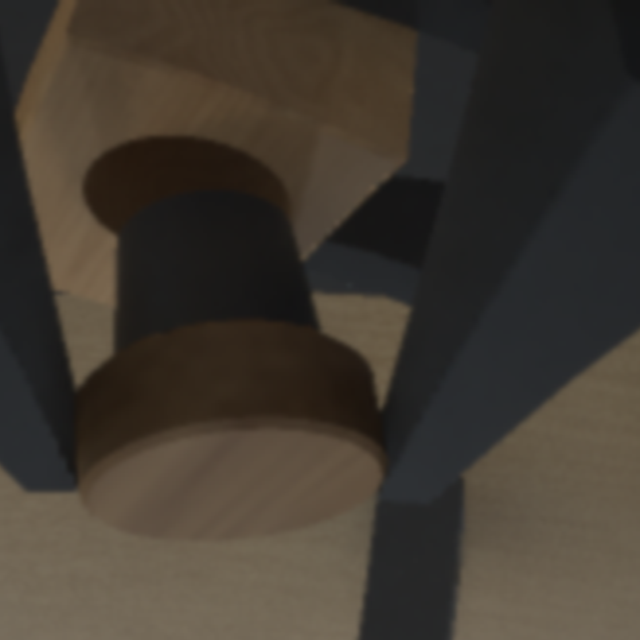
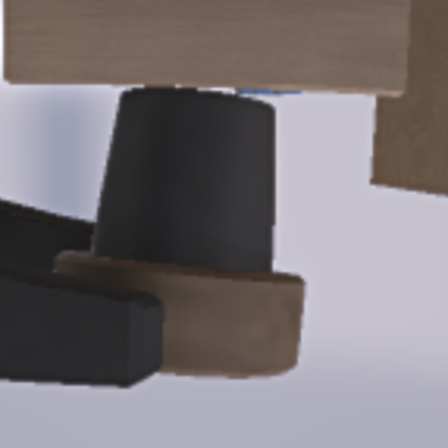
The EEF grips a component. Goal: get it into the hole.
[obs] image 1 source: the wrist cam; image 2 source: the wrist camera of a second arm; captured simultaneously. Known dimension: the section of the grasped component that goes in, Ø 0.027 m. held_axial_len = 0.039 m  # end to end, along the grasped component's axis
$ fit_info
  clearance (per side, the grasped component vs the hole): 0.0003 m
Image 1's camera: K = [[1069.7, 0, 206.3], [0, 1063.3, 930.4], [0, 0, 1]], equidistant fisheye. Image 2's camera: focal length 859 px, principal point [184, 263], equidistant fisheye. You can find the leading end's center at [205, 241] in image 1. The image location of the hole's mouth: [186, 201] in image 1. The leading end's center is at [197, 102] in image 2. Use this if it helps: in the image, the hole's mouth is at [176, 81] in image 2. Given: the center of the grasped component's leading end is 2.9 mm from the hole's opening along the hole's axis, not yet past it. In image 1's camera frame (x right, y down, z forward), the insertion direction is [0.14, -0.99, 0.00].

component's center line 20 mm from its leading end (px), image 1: [220, 362]
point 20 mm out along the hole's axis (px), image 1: [162, 319]
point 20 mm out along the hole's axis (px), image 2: [173, 206]
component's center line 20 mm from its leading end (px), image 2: [184, 233]
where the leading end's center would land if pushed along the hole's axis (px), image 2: [198, 83]
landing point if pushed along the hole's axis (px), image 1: [208, 225]
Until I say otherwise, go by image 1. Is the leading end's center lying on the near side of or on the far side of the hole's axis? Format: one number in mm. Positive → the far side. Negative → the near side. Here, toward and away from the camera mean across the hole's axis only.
4.6
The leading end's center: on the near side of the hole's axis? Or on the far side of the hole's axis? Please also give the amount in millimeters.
far side, 4.6 mm
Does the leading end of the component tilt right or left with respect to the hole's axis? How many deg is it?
left, 14°
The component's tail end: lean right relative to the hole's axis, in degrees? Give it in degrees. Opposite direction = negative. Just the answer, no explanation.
14
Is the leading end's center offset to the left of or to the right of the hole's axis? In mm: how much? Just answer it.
right, 3.4 mm
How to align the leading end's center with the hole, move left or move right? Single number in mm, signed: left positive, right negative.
3.4
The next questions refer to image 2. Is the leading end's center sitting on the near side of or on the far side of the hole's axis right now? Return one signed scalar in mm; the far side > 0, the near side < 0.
-4.6
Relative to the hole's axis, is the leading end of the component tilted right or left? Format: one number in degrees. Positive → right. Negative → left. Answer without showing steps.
4
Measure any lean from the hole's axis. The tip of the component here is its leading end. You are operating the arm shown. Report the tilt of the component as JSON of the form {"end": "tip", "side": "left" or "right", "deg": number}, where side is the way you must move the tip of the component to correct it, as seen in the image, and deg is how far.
{"end": "tip", "side": "left", "deg": 4}
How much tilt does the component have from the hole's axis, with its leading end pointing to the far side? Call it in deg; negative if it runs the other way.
13
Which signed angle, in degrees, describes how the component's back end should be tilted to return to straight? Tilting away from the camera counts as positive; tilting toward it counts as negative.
+13°
